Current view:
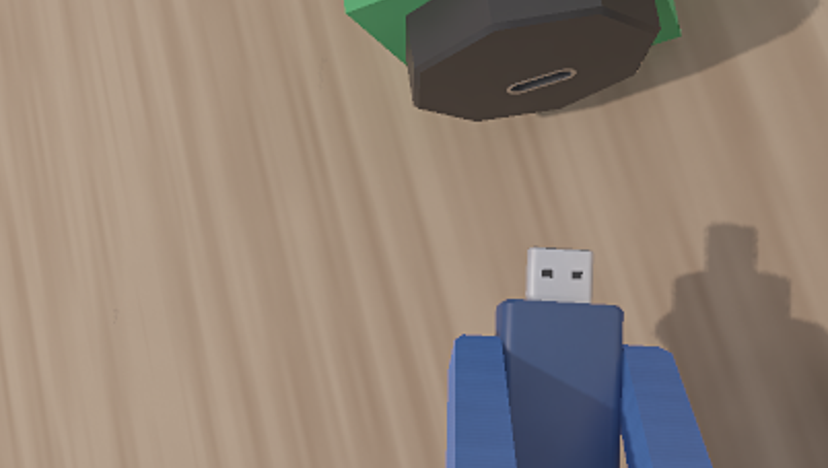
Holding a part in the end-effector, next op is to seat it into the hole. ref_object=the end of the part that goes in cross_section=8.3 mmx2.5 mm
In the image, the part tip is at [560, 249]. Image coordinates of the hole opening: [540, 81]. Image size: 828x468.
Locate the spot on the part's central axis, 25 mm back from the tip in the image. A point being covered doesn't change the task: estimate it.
[553, 449]
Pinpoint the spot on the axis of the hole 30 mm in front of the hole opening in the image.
[580, 291]
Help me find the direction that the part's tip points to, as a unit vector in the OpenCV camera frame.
[0.07, -0.99, 0.11]
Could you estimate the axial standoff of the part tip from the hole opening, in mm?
25.6 mm
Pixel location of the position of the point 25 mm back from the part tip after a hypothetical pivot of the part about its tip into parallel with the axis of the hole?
[597, 448]
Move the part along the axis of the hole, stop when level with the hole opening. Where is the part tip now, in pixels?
[525, 62]
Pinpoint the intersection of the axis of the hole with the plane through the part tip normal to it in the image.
[574, 259]
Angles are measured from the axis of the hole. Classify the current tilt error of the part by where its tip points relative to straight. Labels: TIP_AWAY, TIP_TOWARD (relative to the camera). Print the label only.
TIP_TOWARD
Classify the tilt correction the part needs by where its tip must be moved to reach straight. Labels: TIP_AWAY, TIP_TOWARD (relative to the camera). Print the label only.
TIP_AWAY
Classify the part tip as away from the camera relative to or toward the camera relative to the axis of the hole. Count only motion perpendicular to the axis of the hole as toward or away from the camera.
toward
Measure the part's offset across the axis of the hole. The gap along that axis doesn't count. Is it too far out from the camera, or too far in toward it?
Too far in toward the camera, 7.8 mm.
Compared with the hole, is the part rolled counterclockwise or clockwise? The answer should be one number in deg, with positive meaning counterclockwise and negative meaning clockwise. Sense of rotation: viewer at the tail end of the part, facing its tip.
-27
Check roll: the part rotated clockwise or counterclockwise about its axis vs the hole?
clockwise
